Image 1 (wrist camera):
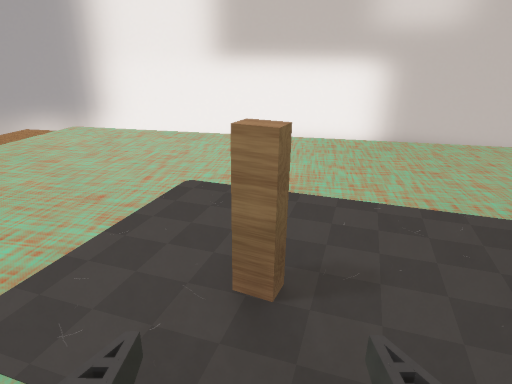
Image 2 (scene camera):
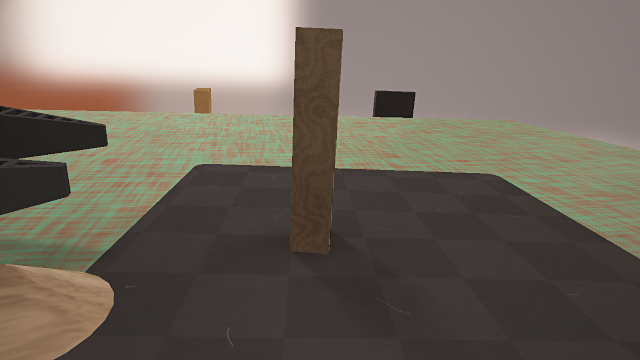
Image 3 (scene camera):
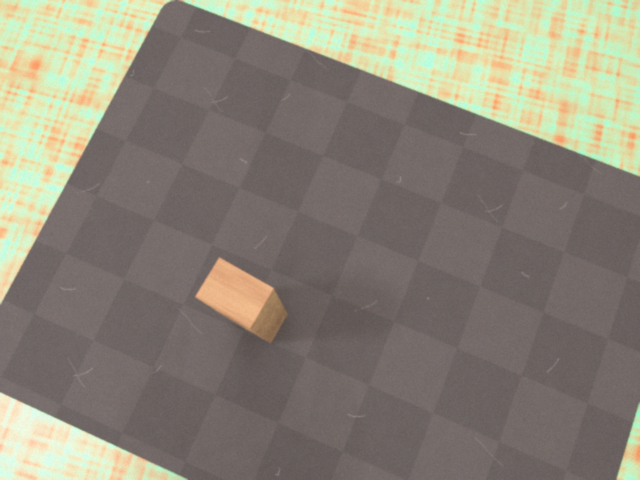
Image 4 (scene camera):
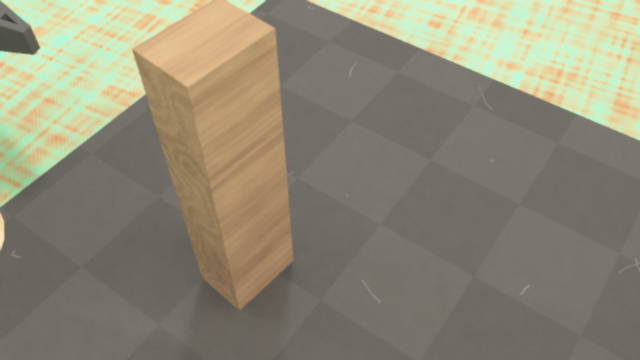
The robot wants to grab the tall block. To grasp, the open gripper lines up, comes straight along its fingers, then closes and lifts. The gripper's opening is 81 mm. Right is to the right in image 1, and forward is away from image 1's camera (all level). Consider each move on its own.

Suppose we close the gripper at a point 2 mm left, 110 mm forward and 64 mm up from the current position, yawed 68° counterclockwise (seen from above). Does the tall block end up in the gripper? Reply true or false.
true

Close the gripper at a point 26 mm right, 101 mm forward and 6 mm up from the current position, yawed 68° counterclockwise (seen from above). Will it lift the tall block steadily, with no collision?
No

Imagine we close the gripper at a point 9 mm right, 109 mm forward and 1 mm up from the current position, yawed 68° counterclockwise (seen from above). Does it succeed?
Yes.

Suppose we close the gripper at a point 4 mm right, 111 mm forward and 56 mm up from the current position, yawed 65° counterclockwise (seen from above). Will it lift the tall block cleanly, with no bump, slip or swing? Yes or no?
Yes

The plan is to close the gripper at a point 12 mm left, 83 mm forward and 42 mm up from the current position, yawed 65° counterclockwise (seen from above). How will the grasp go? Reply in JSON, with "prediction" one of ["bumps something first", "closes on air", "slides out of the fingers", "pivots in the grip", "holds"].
{"prediction": "bumps something first"}
